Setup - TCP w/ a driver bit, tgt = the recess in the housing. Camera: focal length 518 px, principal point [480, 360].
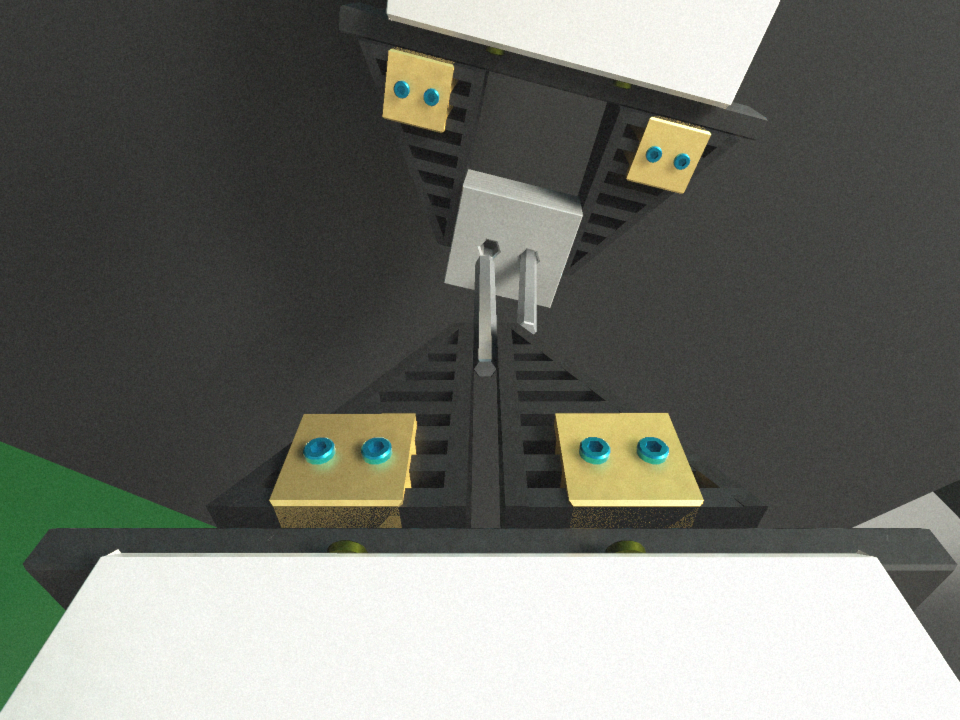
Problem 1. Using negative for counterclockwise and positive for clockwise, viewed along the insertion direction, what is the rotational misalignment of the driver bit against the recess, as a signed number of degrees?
-13°
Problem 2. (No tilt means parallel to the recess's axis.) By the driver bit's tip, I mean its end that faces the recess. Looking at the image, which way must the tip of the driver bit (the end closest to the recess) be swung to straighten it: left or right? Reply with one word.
right
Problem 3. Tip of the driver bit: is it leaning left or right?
Left.
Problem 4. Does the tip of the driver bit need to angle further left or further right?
Further right
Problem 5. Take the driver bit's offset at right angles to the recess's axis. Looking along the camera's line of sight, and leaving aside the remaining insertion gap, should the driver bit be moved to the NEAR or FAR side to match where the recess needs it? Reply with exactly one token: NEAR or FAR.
FAR
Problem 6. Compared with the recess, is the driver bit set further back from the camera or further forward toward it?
Further forward
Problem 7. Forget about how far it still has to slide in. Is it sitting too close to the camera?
Yes
